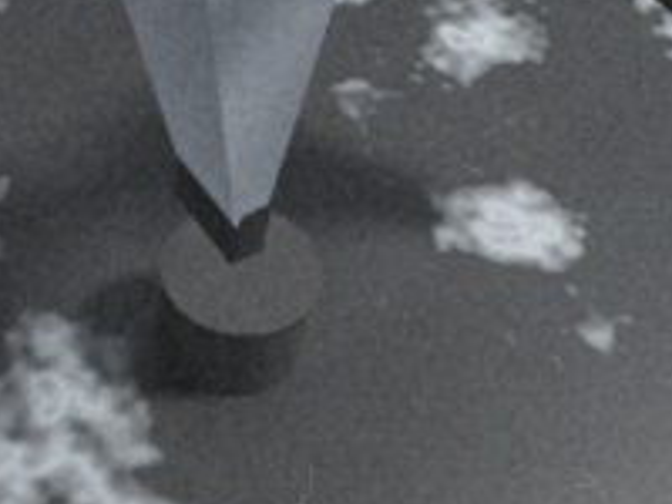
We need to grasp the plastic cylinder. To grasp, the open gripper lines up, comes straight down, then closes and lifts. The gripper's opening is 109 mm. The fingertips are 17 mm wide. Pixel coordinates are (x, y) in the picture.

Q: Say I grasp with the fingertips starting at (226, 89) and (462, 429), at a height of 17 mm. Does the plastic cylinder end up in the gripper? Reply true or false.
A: false
